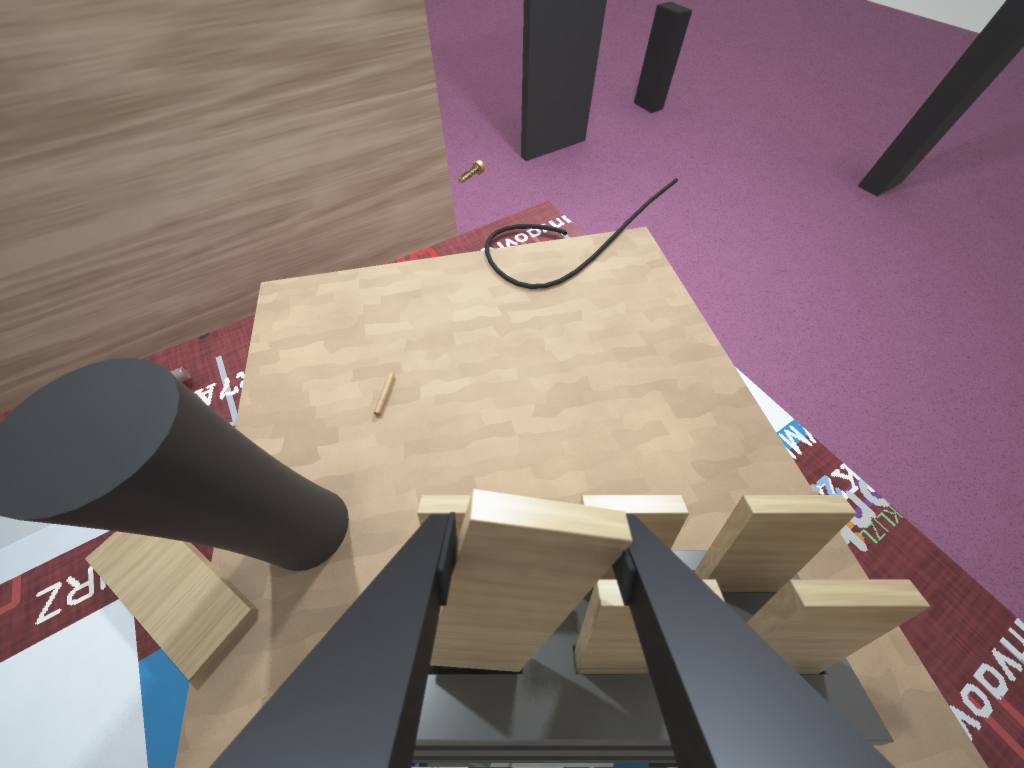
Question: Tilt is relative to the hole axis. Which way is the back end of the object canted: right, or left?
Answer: It's canted right.
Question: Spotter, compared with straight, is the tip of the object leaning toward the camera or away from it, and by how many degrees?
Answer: Away from the camera, 5°
